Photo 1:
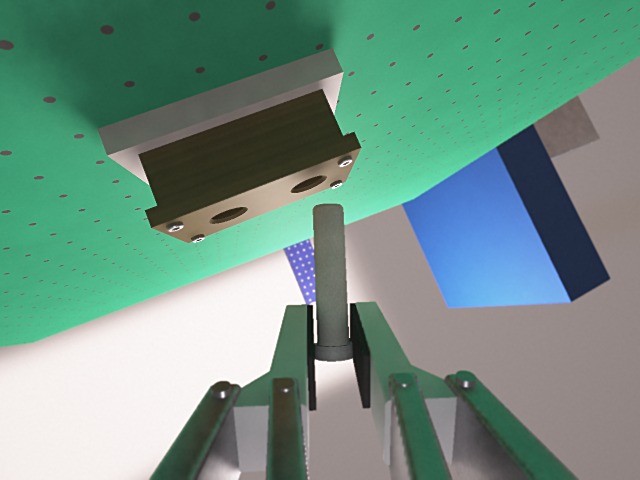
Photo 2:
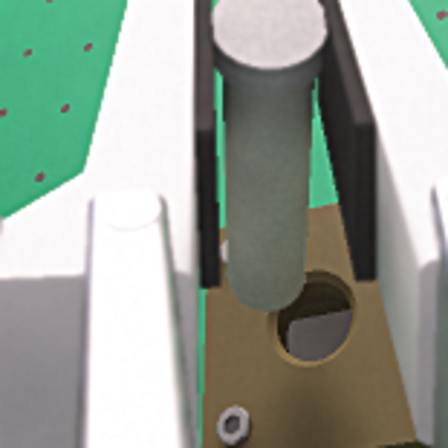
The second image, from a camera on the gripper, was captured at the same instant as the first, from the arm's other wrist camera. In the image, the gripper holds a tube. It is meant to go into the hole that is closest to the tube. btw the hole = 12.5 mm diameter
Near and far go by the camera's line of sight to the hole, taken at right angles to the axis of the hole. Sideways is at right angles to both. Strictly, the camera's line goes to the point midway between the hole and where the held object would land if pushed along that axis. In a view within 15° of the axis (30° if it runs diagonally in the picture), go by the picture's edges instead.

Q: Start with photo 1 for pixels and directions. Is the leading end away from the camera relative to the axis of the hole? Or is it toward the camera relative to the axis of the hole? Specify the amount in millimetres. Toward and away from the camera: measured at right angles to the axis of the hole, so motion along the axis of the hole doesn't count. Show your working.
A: Photo 1: leading end at [327, 206], hole at [308, 184]
Photo 2: leading end at [266, 277], hole at [311, 316]
Let g be the gap along the axis, d the offset away from photo 1's camera, and s the offset to the right in photo 1
s ≈ 3.5 mm
In photo 1 it looks 10.5 mm out along the axis: 0.97 g + 0.25 d = 10.5
In photo 2 it looks 8.4 mm out along the axis: 0.53 g + 0.79 d + 0.3 s = 8.4
Solving: g = 10.2 mm, d = 2.5 mm
Answer: 2.5 mm away
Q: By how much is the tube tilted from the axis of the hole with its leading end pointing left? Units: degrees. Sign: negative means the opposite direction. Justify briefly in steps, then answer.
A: Leading end at [327, 206]
50 mm back along its center line: [333, 339]
If it were straight, that would be at [380, 328]
The difference has a component of 47.3 px left
At about 2.7 px/mm, that's 47.3 / 2.7 = 17.5 mm
Its back end leans asin(17.5 / 50) = 20° that way, so its leading end points right
Answer: -20
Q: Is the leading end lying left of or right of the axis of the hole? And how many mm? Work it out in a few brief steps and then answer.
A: Leading end at [327, 206], hole at [308, 184]
Gap along the axis ≈ 10.3 mm
Pushed straight in, it lands at [317, 182]
Its miss has a component of 9.0 px right
Scale that way ≈ 2.6 px/mm
Offset = 9.0 / 2.6 = 3.5 mm
Answer: 3.5 mm right
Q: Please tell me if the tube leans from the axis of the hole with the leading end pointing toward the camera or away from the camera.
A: away
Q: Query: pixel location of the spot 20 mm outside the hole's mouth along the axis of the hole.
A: [329, 232]
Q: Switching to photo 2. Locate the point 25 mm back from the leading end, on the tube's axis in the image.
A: [267, 178]
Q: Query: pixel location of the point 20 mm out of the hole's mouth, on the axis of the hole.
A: [267, 250]
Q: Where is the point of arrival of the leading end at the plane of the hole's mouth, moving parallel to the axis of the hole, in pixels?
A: [288, 309]
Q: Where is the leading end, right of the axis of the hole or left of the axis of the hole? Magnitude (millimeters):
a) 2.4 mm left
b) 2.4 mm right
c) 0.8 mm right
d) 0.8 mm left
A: a
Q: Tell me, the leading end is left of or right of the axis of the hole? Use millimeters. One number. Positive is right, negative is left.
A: -2.4
